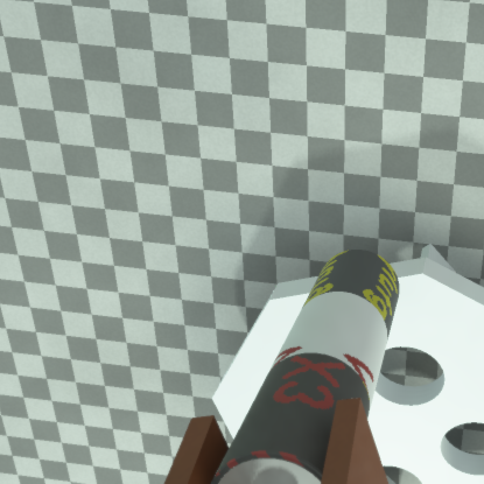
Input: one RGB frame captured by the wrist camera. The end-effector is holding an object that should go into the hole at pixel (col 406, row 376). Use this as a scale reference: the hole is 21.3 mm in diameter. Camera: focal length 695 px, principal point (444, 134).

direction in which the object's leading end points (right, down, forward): [0.06, -0.25, 0.97]
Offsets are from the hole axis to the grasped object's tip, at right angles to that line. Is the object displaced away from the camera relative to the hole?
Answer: No
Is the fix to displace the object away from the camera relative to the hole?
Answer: Yes
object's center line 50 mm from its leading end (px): (302, 435)
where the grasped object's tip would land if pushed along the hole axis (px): (374, 239)
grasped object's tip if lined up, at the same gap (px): (396, 432)
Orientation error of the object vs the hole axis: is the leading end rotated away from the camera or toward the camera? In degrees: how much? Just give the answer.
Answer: away, 11°
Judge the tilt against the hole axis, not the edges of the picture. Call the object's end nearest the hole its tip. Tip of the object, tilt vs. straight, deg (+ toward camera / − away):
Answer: -11°
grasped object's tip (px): (359, 286)
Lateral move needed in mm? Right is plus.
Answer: 16 mm
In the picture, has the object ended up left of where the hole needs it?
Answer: Yes
